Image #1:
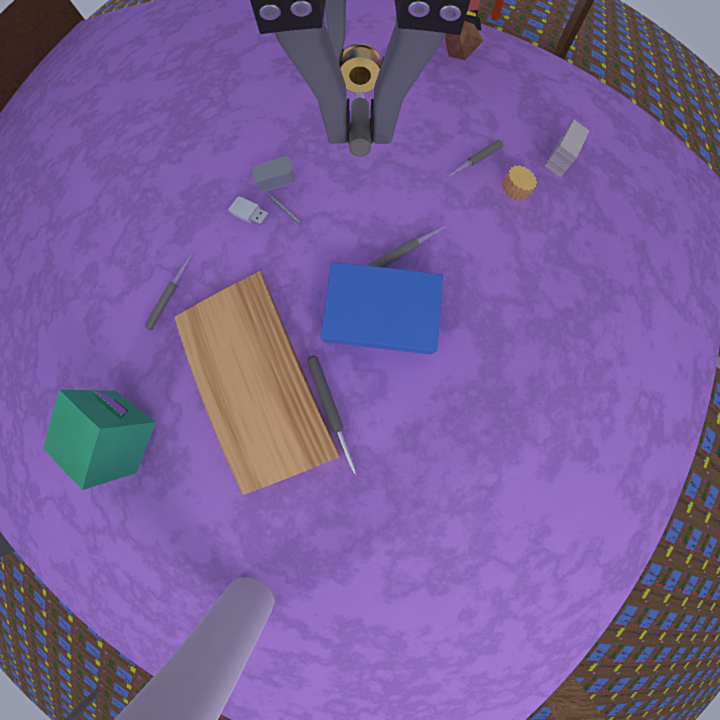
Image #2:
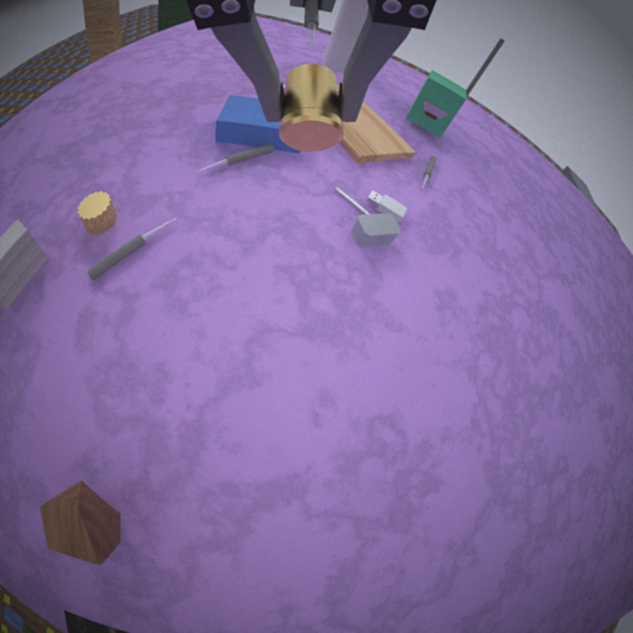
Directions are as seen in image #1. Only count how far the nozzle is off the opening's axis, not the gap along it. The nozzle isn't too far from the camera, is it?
No, it isn't.
